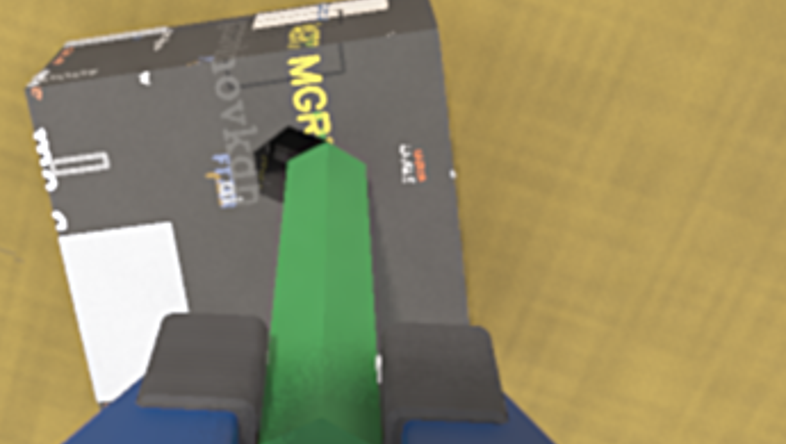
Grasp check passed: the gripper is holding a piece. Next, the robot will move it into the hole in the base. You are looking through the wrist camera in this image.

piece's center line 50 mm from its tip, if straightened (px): (318, 357)
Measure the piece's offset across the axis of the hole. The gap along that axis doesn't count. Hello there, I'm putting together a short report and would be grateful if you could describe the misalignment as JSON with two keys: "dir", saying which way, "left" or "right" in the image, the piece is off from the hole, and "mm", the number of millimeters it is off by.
{"dir": "right", "mm": 4.0}
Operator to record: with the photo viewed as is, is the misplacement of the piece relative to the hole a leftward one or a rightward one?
Rightward
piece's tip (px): (325, 184)
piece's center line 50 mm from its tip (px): (321, 370)
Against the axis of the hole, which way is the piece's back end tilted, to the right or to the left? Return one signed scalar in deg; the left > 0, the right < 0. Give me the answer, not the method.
0
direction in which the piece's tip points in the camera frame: [0.05, -0.44, 0.89]
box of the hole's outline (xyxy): [253, 126, 336, 208]
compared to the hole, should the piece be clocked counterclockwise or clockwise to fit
counterclockwise
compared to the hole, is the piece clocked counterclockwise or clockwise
clockwise
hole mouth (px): (294, 168)
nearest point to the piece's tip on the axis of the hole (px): (293, 184)
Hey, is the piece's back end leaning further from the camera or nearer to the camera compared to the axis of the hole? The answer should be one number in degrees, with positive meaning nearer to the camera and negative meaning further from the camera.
-1
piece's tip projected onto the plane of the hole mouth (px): (326, 168)
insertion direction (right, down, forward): [0.06, -0.42, 0.90]
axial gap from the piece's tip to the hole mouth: 6.5 mm
